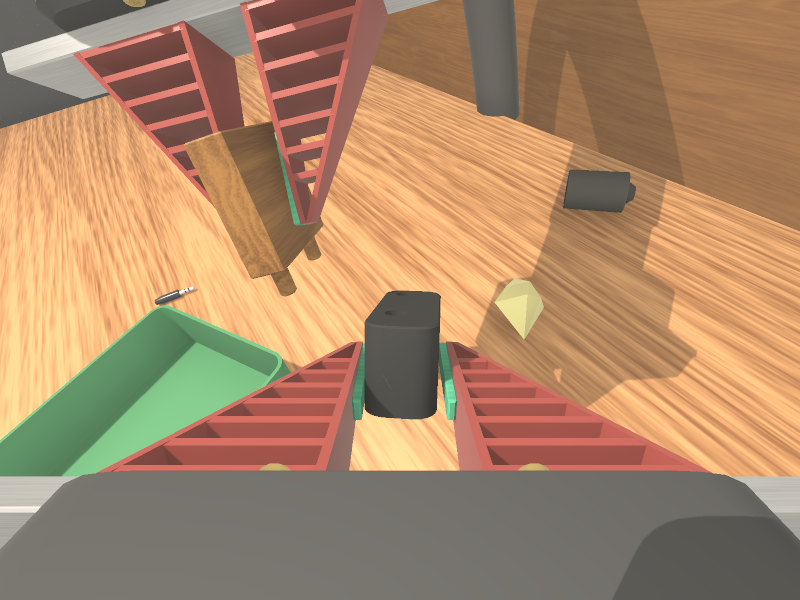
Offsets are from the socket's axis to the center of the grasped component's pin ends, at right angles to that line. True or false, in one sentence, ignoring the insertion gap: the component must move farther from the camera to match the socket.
False, it must not move farther from the camera.
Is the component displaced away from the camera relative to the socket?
Yes
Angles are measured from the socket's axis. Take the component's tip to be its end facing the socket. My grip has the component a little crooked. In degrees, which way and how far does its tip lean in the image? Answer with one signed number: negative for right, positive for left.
-19°
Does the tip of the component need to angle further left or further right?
Further left
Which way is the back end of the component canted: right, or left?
It's canted left.
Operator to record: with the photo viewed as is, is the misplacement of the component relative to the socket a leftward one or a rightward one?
Leftward
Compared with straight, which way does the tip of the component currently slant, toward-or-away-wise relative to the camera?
Away from the camera
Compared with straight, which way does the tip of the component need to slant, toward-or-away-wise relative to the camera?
Toward the camera
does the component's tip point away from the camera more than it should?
yes
